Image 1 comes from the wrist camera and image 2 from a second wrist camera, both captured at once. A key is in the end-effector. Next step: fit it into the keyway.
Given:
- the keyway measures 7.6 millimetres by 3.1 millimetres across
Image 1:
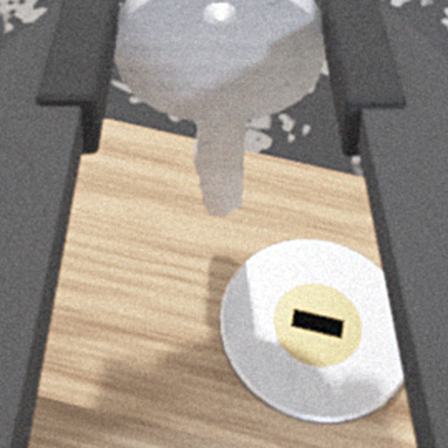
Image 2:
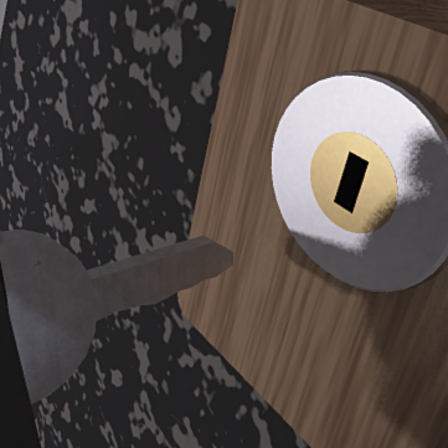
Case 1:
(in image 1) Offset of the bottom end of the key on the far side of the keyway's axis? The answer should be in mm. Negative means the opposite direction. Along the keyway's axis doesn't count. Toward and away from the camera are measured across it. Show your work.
Image 1: leading end at [217, 208], keyway at [317, 323]
Image 2: leading end at [227, 254], keyway at [351, 182]
Let g be the gap along the axis, d the offset away from image 1's camera, and s the offset to the right in image 1
s ≈ -18.3 mm
In image 1 it looks 9.8 mm out along the axis: 0.48 g + 0.87 d + 0.1 s = 9.8
In image 2 it looks 18.2 mm out along the axis: 0.7 g + 0.53 d - 0.47 s = 18.2
Solving: g = 6.2 mm, d = 10.0 mm
Answer: 10.0
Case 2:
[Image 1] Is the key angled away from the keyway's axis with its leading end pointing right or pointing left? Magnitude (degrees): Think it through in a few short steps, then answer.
Leading end at [217, 208]
30 mm back along its center line: [219, 76]
If it were straight, that would be at [241, 80]
The difference has a component of 22.4 px left
At about 7.82 px/mm, that's 22.4 / 7.82 = 2.9 mm
Its tail end leans asin(2.9 / 30) = 6° that way, so its leading end points right
Answer: Right, 6°
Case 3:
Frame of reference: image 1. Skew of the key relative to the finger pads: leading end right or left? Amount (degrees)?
0°
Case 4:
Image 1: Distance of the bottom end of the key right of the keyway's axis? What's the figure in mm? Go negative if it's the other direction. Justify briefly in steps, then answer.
Leading end at [217, 208], keyway at [317, 323]
Gap along the axis ≈ 5.9 mm
Pushed straight in, it lands at [213, 229]
Its miss has a component of 124.7 px left
Scale that way ≈ 6.83 px/mm
Offset = 124.7 / 6.83 = 18.3 mm
Answer: -18.3
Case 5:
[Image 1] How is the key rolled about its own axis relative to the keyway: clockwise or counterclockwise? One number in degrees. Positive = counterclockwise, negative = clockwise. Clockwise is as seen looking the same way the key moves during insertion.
11
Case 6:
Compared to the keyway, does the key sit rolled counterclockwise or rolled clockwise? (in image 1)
Counterclockwise
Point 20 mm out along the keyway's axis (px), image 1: [343, 251]
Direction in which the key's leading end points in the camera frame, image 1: [0.00, 0.69, 0.72]
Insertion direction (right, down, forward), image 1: [-0.09, 0.67, 0.73]
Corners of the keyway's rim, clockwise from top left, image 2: [349, 150], [369, 161], [352, 213], [333, 201]
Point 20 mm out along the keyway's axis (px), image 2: [219, 208]
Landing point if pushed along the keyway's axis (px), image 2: [259, 247]
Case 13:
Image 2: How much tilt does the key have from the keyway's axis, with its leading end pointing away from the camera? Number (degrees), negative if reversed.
-3
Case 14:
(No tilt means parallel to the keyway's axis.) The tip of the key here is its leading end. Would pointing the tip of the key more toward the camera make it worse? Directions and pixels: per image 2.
Yes
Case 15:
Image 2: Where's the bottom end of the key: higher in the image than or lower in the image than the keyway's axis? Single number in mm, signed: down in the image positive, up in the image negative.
6.1
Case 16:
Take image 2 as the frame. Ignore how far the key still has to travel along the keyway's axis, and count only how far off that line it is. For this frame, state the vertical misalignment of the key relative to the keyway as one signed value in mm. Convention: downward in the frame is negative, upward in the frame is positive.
-6.1 mm
